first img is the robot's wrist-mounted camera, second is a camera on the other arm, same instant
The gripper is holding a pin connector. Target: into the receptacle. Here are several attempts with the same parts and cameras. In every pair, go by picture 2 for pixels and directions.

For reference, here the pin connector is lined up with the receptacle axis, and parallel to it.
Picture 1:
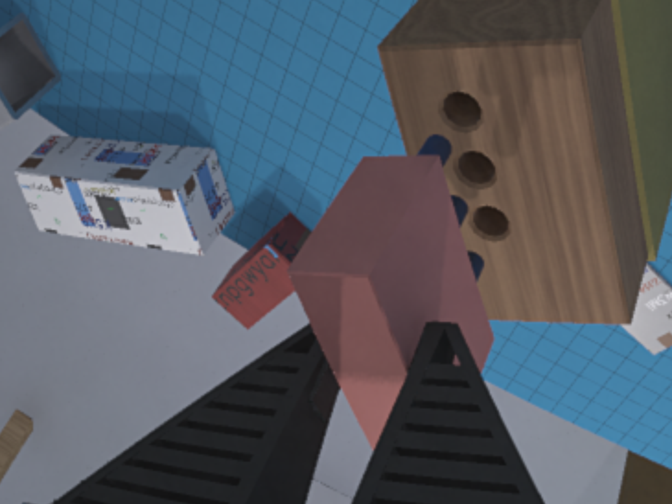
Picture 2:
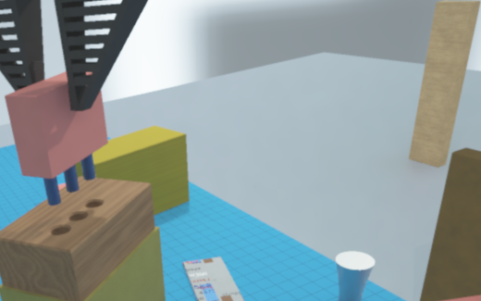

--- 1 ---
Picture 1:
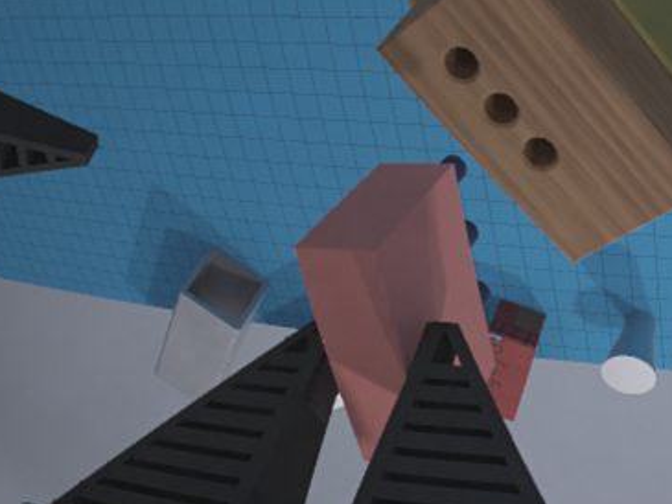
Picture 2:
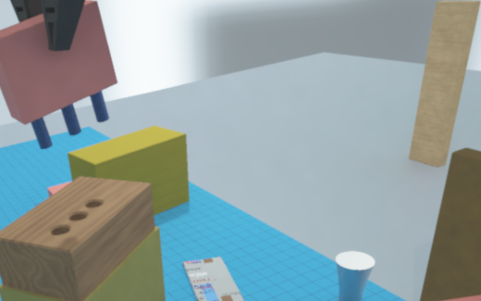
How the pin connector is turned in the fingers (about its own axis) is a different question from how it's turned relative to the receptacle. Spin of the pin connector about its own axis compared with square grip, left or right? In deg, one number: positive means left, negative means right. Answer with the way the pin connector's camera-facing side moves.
0
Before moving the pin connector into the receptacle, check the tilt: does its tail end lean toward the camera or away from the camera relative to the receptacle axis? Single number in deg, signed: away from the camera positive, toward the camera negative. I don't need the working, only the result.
-5
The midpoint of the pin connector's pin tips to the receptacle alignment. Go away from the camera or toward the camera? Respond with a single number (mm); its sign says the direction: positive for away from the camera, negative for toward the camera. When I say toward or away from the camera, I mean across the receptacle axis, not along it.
-4.2
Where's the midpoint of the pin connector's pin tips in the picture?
(75, 132)
